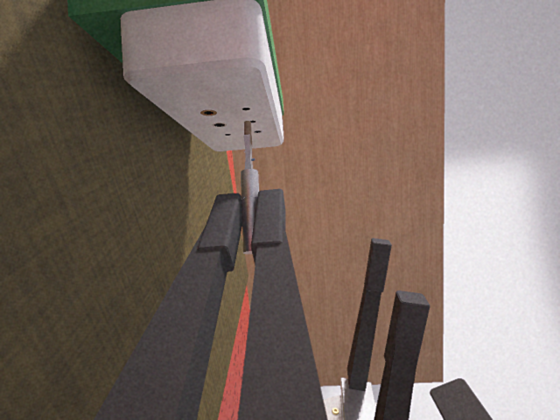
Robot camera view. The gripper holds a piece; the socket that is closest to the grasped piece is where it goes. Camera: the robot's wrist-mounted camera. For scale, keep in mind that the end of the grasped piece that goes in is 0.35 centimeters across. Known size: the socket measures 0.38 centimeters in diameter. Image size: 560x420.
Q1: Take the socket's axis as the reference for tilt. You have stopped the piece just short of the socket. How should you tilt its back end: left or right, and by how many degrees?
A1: Right, 2°

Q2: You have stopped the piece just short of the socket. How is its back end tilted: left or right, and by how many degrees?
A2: Left, 2°

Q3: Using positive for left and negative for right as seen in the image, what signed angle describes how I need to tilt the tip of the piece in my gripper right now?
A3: 2°

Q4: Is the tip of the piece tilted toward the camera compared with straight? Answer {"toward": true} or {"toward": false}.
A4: {"toward": false}
